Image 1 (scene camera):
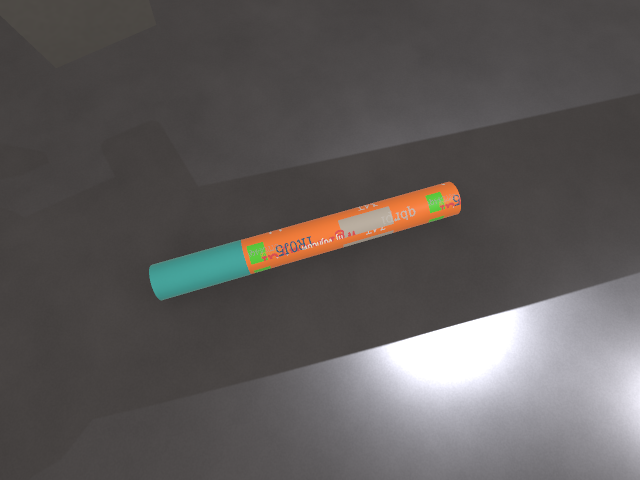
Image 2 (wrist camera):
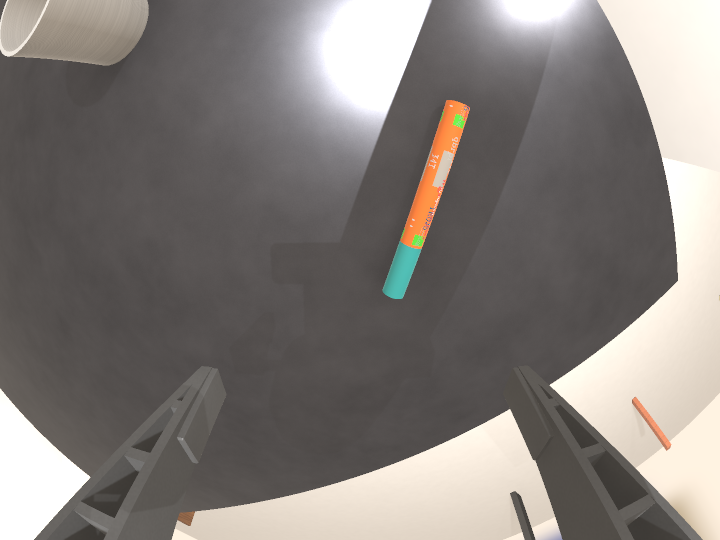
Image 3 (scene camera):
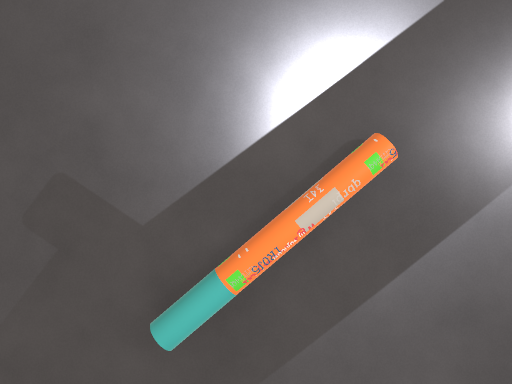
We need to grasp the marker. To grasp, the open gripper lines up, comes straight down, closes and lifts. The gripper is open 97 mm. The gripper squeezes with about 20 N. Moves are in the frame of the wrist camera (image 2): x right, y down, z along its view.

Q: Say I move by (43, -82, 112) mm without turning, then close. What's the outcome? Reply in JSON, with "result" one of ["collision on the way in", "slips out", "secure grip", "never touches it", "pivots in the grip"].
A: {"result": "secure grip"}

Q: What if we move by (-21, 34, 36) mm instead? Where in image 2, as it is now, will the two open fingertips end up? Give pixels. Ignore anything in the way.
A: (221, 417) and (424, 425)

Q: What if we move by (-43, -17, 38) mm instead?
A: (174, 312) and (378, 319)

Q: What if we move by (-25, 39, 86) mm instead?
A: (247, 391) and (401, 396)

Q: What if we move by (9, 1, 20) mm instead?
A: (263, 369) and (504, 365)
